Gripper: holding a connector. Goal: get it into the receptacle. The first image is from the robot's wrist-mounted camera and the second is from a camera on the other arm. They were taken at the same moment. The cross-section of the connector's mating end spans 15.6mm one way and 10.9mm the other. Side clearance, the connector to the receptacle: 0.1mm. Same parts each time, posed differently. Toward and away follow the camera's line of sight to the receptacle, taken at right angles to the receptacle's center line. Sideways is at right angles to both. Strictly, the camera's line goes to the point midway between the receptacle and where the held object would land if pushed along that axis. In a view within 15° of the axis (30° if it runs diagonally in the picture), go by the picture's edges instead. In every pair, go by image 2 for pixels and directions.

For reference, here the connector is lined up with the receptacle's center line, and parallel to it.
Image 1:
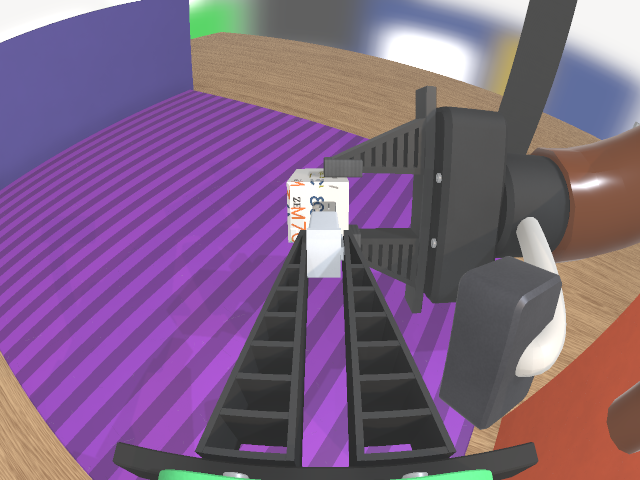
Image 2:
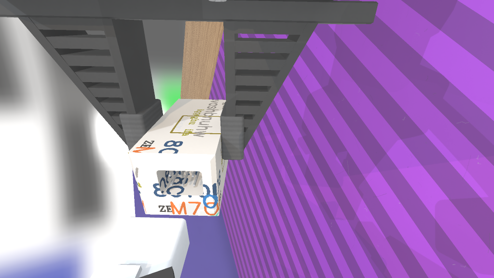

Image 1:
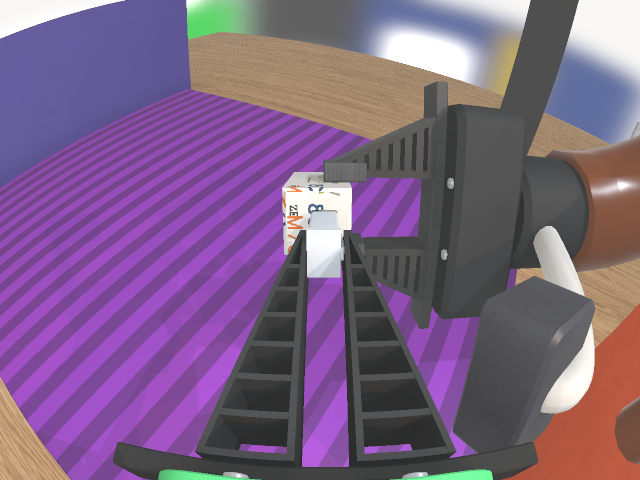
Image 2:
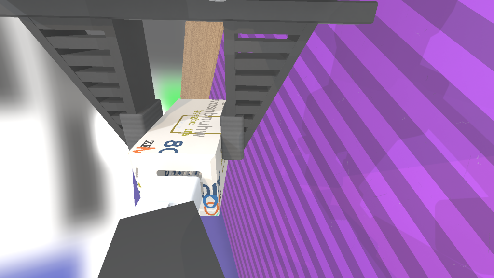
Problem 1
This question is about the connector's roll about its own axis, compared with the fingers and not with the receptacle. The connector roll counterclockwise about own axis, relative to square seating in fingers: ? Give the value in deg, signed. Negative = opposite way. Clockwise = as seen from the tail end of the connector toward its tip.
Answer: 0
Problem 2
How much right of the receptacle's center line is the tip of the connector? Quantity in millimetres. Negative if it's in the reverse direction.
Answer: 0
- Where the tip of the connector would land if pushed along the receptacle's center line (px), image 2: (180, 183)
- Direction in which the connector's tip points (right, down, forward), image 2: [0.02, -0.48, 0.88]

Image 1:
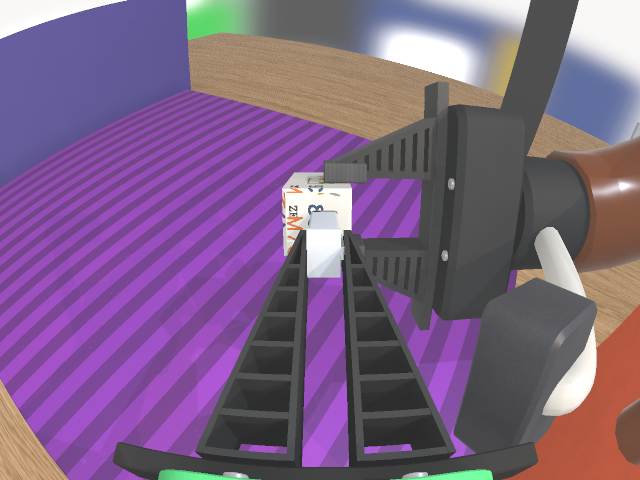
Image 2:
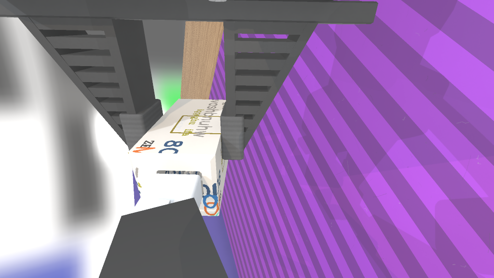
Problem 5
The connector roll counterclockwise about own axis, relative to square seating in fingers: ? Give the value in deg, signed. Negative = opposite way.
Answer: 0
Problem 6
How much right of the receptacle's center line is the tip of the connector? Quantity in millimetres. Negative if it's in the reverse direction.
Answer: 0
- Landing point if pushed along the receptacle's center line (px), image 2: (180, 183)
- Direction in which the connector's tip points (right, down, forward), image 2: [0.02, -0.47, 0.88]

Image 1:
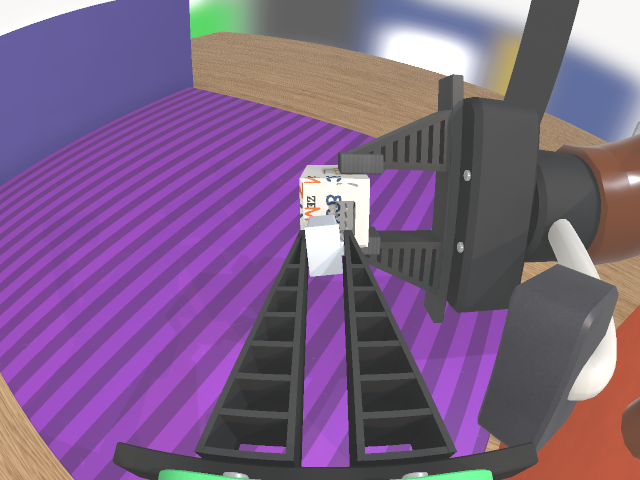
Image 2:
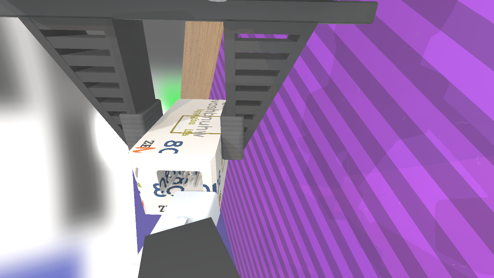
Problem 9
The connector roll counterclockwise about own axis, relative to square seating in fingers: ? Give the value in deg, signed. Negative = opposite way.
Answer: 5
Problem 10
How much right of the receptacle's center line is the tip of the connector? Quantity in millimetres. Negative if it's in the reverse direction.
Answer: 8
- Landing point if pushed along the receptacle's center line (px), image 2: (199, 199)
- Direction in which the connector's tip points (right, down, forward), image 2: [0.11, -0.46, 0.88]

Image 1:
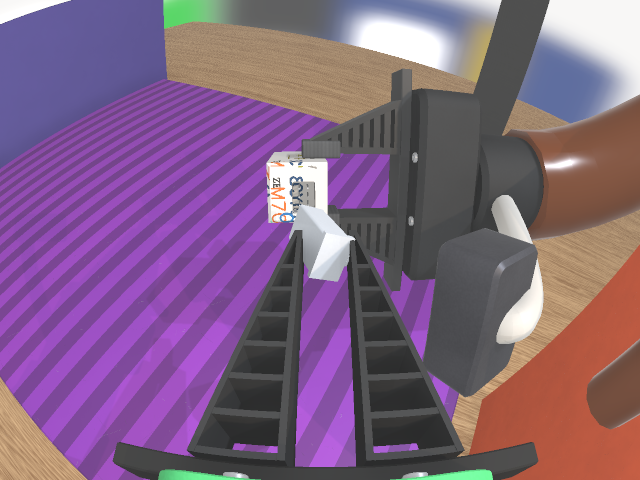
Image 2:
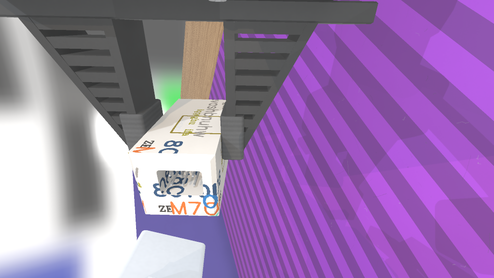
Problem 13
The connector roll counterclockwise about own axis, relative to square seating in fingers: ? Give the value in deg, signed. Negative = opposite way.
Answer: -21
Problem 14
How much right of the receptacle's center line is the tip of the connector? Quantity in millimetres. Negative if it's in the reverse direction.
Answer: 4
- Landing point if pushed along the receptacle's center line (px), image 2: (194, 182)
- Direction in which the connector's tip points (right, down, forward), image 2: [-0.11, -0.21, 0.97]
